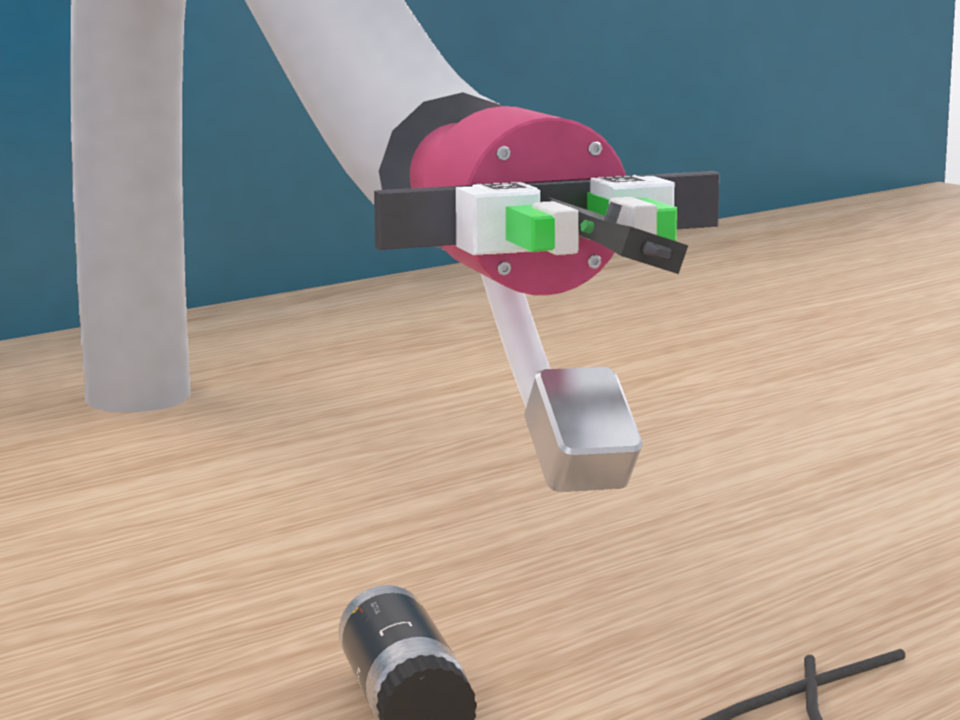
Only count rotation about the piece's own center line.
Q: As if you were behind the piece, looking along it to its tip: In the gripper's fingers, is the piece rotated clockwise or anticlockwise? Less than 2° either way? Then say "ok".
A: Anticlockwise

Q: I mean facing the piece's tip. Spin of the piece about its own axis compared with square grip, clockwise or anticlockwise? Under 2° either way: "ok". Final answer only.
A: Clockwise

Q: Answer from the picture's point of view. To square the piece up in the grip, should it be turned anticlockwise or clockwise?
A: Anticlockwise
